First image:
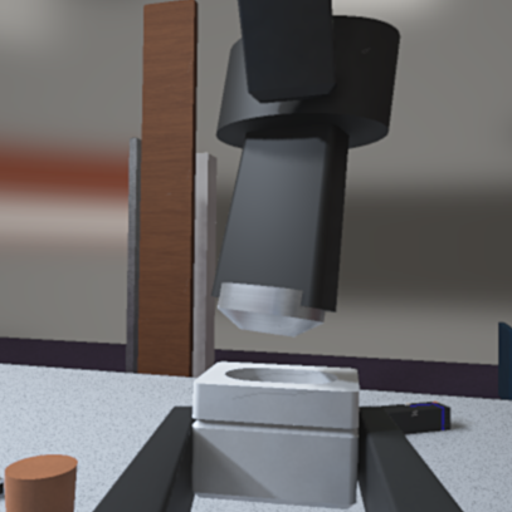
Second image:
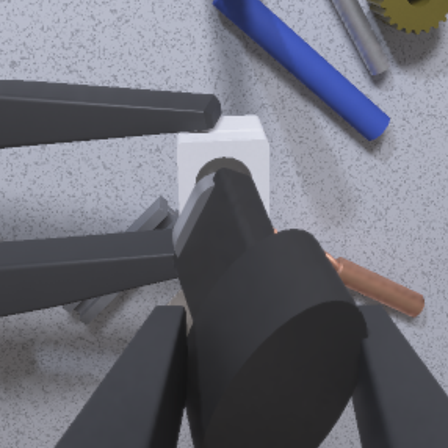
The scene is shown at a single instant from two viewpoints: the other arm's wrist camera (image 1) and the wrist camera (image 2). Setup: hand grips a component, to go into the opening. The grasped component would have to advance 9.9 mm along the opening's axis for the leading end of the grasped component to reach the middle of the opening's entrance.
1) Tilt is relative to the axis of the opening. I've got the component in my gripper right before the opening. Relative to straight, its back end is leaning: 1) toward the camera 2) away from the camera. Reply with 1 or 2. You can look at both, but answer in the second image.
2
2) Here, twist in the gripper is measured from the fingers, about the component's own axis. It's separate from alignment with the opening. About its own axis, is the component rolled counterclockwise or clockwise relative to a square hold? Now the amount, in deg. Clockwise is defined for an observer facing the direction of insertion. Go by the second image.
28° clockwise
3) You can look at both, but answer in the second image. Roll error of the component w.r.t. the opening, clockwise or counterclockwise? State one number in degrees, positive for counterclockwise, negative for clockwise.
-26
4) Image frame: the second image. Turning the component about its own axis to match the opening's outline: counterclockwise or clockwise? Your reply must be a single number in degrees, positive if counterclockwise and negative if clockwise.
+26
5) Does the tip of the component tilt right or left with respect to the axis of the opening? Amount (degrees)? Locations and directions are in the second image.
7° left
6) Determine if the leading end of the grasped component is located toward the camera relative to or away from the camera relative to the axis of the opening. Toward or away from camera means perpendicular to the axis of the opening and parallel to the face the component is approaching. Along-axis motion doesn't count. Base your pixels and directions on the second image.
toward
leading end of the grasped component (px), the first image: (266, 332)
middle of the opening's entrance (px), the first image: (281, 375)
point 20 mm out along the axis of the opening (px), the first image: (283, 285)
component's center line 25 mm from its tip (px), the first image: (283, 220)
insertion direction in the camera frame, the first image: [-0.03, 1.00, -0.02]
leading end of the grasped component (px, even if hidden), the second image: (207, 208)
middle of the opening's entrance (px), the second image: (224, 201)
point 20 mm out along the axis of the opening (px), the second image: (230, 235)
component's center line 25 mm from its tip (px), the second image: (229, 265)
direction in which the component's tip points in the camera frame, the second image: [-0.26, -0.40, 0.88]
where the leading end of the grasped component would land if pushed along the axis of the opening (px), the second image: (206, 193)
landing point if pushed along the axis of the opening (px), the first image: (265, 379)
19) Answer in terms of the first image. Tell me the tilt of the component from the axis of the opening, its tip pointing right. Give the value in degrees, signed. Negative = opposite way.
-7
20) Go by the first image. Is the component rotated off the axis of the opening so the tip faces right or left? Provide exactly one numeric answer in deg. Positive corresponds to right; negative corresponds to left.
-7
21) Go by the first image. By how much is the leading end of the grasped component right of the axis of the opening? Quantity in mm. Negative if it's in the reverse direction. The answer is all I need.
-3.3
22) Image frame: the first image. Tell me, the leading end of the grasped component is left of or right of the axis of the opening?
left
